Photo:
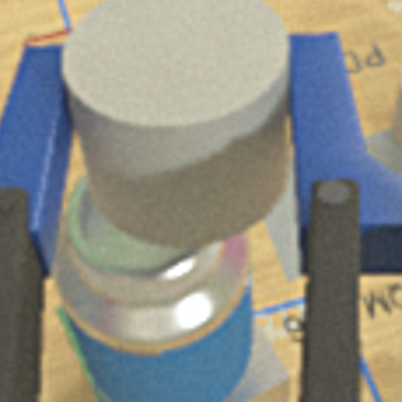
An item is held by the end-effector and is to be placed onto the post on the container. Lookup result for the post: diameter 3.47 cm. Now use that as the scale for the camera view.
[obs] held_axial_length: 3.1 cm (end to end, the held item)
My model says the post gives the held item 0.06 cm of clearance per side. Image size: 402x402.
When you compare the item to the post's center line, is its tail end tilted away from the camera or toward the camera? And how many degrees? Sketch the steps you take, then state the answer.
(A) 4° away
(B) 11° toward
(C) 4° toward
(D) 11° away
Bottom at (188, 168)
30 mm back along its center line: (174, 49)
If it were straight, that would be at (177, 74)
The difference has a component of 27.3 px away from the camera
At about 4.66 px/mm, that's 27.3 / 4.66 = 5.9 mm
Its tail end leans asin(5.9 / 30) = 11° that way, so its bottom points toward the camera
=> D
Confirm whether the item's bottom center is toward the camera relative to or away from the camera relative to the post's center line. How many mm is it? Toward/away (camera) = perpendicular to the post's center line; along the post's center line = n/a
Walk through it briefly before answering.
Bottom at (188, 168), post at (141, 209)
Gap along the axis ≈ 28.4 mm
Pushed straight on, it lands at (196, 237)
Its miss has a component of 36.5 px toward the camera
Scale that way ≈ 4.04 px/mm
Offset = 36.5 / 4.04 = 9.0 mm
=> 9.0 mm toward
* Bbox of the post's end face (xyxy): [67, 146, 216, 277]
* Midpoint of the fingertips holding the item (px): (180, 64)
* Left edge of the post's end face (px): (67, 220)
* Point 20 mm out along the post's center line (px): (132, 161)
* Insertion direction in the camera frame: [0.10, 0.58, 0.81]
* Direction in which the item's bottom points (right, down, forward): [0.11, 0.73, 0.68]
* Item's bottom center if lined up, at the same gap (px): (127, 138)
